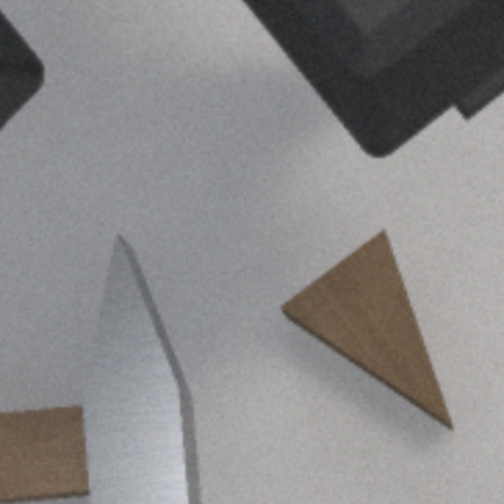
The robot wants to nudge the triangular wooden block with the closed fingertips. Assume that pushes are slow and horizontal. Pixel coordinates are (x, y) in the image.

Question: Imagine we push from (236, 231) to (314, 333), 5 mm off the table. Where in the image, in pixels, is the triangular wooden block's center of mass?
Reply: (373, 325)

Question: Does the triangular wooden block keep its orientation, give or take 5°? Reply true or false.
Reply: false
